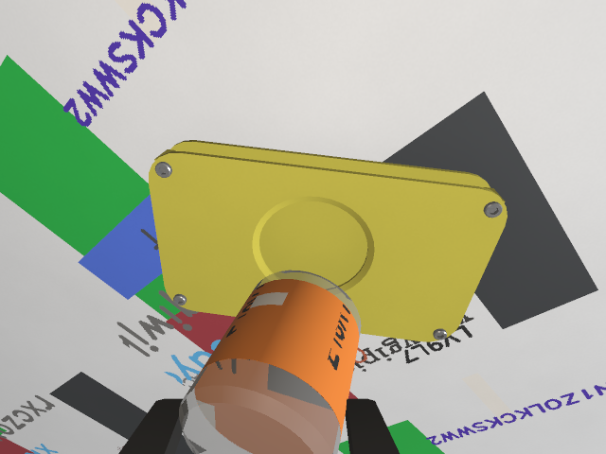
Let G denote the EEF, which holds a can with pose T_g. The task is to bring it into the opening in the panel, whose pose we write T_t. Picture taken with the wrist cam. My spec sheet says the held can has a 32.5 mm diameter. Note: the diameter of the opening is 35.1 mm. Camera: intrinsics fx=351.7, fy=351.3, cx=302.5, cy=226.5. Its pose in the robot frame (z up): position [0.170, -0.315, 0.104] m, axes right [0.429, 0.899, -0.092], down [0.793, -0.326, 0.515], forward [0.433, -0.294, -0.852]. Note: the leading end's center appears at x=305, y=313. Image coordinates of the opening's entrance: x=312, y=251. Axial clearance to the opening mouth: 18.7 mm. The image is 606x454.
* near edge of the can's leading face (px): x=310, y=274
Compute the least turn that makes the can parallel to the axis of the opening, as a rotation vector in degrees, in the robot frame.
[-8, 7, 0]
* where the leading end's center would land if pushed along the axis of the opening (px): x=310, y=272
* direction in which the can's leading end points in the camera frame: [0.27, -0.46, 0.85]
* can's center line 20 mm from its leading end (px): x=283, y=368
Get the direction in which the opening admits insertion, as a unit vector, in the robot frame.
[0.00, 0.00, -1.00]
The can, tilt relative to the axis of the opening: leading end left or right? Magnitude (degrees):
11° right
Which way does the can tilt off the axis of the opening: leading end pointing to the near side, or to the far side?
far side
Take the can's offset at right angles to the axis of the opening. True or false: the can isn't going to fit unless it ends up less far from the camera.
True
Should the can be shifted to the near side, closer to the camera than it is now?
Yes
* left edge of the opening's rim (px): x=258, y=244
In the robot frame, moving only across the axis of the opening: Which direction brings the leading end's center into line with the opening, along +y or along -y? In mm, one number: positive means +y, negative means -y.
4.4
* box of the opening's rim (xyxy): [258, 202, 367, 292]
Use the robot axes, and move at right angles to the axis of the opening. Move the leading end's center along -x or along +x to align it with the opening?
-x
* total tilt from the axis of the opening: 11°
